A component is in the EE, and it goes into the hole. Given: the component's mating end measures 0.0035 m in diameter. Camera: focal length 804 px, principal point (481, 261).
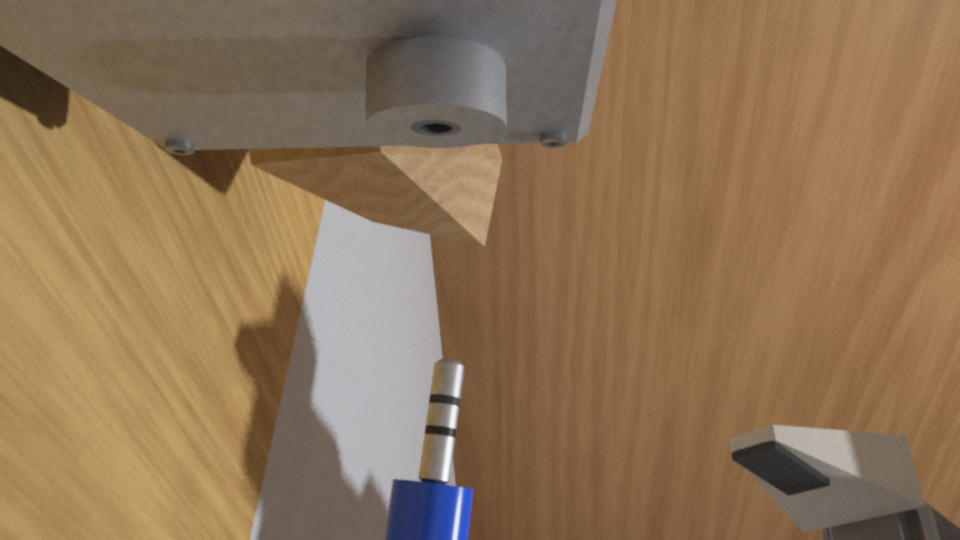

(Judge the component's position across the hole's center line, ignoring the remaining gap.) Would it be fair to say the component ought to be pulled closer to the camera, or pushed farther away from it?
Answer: pulled

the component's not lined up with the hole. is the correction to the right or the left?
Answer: to the left

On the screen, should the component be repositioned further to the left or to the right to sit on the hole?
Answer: It should be repositioned further to the left.

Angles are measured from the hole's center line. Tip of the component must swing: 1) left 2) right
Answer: 1

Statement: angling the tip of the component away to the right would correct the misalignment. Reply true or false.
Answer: false

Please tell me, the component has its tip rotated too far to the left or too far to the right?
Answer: Too far to the right.

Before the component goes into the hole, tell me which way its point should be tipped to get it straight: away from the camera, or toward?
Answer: Toward

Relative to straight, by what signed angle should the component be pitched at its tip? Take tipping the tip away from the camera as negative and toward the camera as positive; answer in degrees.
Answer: +9.2°
